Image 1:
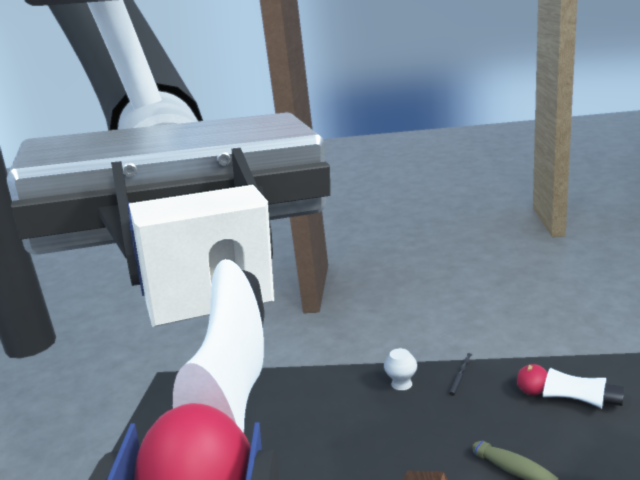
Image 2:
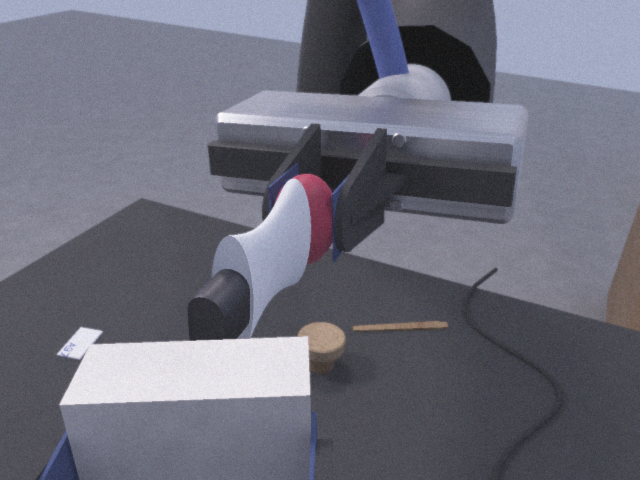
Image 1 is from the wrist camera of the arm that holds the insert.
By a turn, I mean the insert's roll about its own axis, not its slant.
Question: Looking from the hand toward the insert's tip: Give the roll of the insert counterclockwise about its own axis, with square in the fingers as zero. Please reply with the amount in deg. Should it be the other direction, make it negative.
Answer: +5
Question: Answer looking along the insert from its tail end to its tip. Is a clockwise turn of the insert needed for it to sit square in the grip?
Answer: Yes
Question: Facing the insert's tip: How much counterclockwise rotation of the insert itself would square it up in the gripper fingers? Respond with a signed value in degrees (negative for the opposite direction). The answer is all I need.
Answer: +5
